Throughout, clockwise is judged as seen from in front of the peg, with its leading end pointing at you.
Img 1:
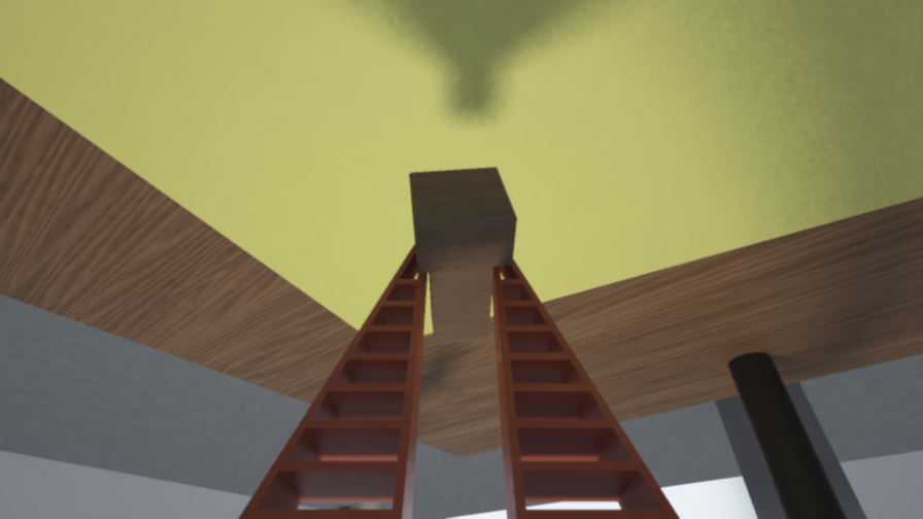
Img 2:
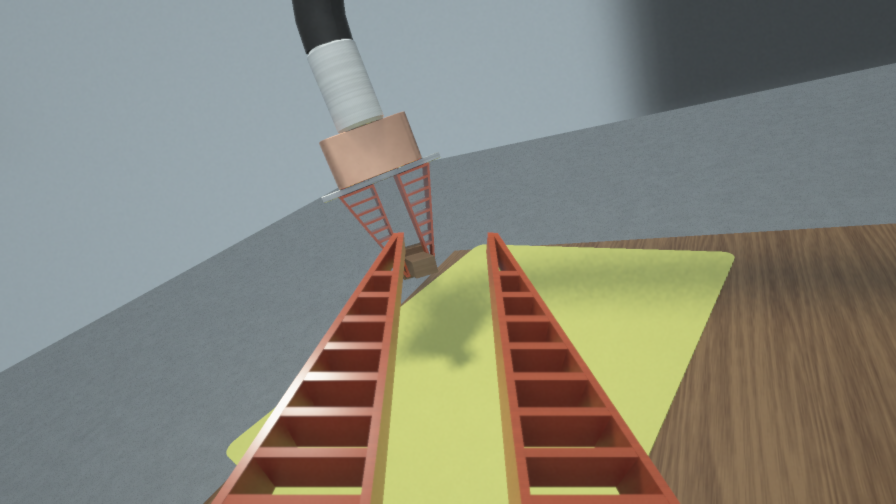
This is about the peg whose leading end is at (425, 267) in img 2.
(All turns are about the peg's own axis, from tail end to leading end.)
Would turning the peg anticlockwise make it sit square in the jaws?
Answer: yes
